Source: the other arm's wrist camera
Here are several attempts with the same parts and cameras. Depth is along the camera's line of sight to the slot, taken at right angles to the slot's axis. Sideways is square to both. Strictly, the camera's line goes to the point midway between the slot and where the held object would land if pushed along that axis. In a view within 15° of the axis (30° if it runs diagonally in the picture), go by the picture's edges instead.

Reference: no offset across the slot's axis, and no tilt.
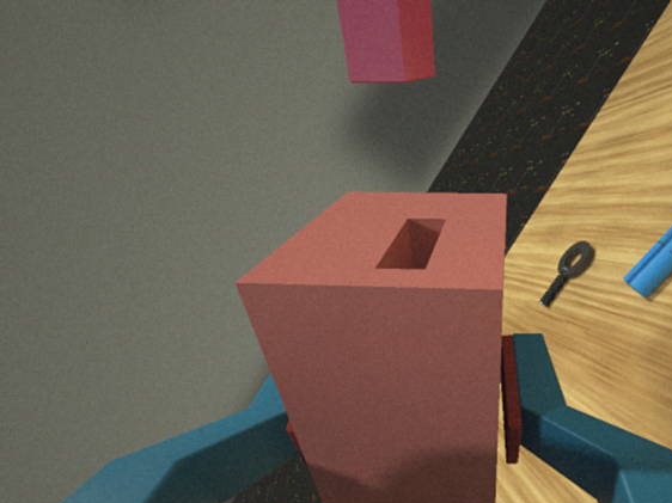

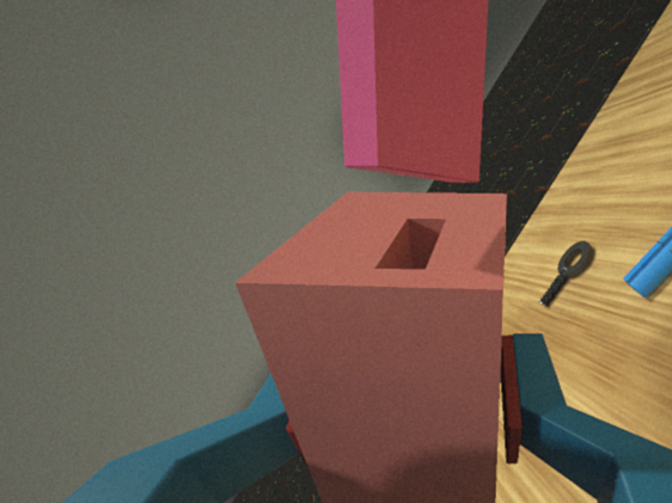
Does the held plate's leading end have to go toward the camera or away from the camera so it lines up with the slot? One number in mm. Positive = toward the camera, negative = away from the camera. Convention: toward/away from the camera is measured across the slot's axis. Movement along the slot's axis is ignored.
-2

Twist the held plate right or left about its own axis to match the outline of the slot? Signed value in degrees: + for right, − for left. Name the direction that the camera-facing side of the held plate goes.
+31

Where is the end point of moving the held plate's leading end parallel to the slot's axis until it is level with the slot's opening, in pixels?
x=425, y=243

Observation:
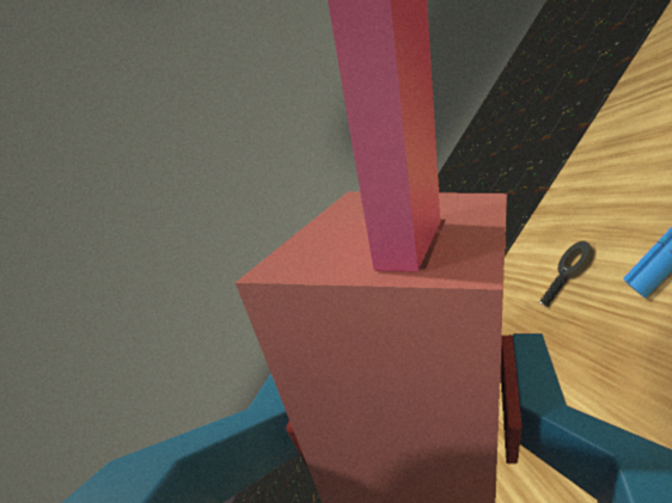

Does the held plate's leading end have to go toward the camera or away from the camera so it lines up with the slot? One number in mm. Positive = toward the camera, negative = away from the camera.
-2

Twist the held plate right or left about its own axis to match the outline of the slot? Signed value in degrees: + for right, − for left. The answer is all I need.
0

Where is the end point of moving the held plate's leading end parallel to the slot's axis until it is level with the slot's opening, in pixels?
x=411, y=245

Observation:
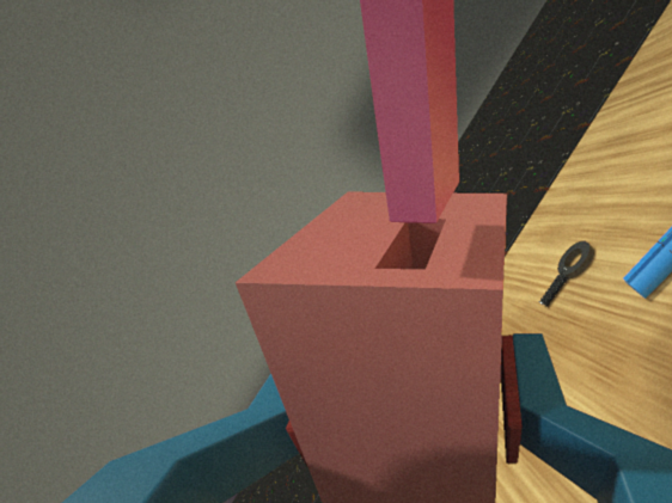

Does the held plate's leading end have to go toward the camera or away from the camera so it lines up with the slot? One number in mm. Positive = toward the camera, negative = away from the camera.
-2

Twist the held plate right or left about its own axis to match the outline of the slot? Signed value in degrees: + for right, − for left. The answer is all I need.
+2

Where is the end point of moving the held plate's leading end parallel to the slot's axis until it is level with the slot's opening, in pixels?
x=432, y=244

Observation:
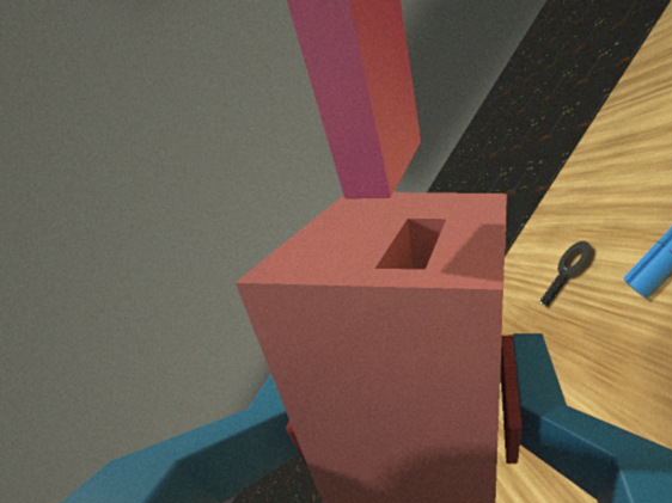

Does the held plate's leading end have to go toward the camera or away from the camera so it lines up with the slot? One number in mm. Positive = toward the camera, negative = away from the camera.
+1

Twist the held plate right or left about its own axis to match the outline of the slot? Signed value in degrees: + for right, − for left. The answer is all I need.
+1

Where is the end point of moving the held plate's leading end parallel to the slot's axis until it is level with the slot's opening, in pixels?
x=396, y=240

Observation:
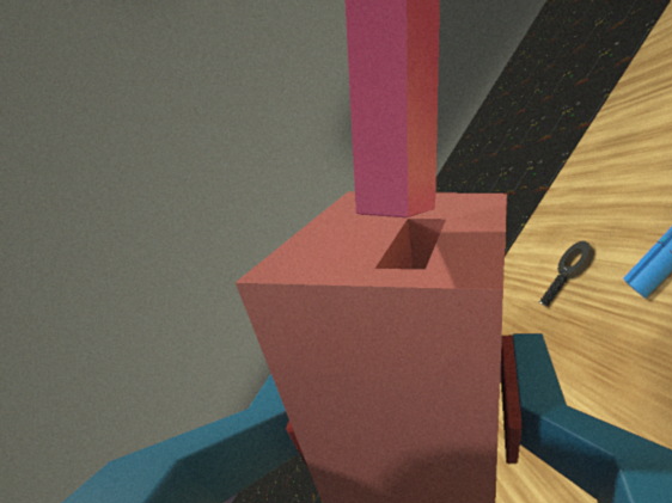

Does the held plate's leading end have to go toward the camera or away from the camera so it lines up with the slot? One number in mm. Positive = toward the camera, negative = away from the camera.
-5

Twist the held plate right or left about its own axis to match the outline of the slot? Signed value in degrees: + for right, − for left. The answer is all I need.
0

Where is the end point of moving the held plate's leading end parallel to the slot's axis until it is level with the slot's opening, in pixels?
x=407, y=253

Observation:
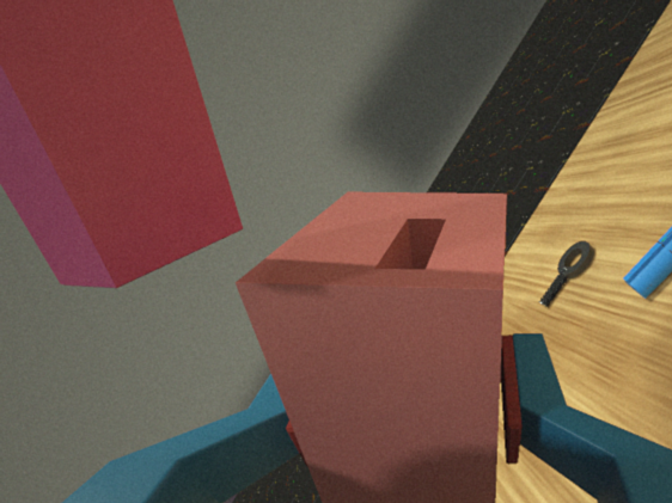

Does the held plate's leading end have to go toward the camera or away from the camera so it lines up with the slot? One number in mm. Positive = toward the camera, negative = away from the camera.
-4

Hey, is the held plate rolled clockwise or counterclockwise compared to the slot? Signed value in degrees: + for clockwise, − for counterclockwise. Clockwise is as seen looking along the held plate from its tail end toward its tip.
+2

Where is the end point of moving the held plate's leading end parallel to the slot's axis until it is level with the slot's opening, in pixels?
x=185, y=287

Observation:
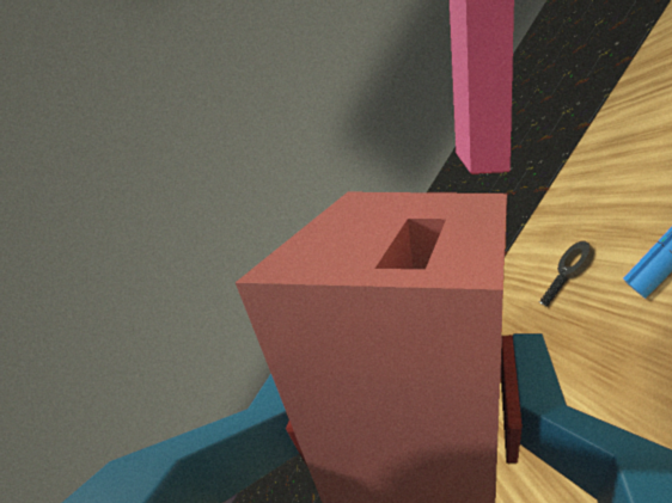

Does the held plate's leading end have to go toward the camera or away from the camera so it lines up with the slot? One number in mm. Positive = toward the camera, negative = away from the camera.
+12

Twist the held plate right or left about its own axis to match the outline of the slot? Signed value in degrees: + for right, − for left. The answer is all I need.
-12

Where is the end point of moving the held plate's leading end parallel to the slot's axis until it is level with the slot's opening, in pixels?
x=480, y=214
